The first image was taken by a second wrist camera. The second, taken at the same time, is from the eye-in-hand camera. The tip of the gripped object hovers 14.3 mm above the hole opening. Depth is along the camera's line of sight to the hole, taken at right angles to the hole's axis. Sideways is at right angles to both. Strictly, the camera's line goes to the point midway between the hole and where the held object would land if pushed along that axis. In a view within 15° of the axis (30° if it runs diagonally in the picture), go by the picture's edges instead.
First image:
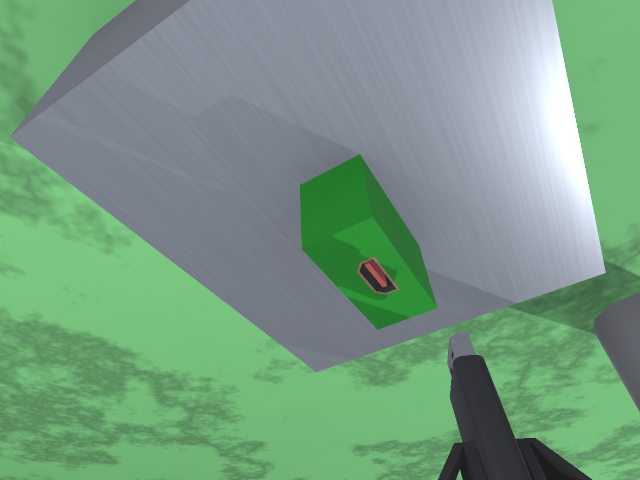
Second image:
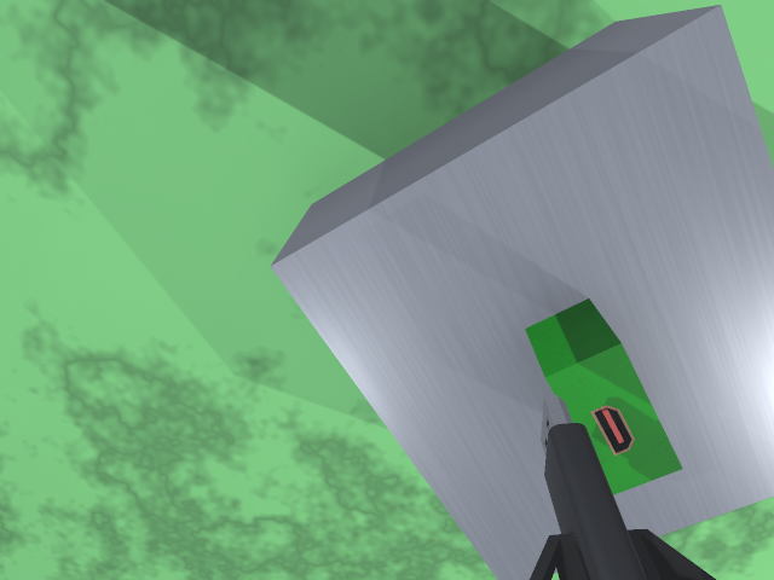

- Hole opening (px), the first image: [376, 277]
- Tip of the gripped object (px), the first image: [456, 349]
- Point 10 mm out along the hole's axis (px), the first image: [382, 308]
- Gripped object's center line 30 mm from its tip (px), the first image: [493, 459]
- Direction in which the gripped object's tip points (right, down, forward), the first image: [0.00, -0.57, 0.82]
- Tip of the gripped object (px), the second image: [552, 417]
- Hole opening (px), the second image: [614, 429]
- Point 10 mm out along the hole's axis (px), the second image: [629, 456]
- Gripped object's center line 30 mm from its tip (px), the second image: [597, 550]
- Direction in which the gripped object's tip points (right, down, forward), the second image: [0.00, -0.57, 0.82]
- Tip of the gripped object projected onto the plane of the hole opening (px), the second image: [538, 380]
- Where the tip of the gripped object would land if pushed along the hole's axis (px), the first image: [443, 306]
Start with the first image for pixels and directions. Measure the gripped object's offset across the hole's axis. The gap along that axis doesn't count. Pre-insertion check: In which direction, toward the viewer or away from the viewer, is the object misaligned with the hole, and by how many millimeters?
Away from the viewer, 19 mm
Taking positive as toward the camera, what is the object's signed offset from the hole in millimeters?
-19 mm
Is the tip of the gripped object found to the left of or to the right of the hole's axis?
Right
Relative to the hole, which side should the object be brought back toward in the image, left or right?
Left
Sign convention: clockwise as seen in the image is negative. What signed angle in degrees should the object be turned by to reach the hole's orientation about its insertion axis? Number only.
25
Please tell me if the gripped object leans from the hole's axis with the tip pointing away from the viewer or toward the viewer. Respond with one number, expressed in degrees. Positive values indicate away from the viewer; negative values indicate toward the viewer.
+11
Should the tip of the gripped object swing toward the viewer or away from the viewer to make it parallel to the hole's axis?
Toward
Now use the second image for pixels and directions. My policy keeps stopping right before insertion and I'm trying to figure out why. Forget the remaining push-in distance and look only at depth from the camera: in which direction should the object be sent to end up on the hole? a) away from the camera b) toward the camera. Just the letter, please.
a
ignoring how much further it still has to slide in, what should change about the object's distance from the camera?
make it farther
